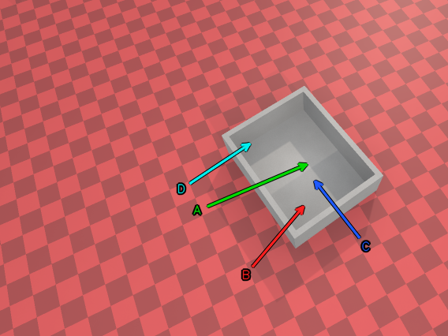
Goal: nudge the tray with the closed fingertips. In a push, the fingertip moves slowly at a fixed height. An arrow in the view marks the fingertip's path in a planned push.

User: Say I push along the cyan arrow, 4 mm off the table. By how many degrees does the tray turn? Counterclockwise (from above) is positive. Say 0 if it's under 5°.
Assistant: -15

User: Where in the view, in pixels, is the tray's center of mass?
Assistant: [300, 165]

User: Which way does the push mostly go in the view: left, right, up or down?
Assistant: right

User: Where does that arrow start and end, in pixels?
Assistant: From [190, 183] to [249, 144]
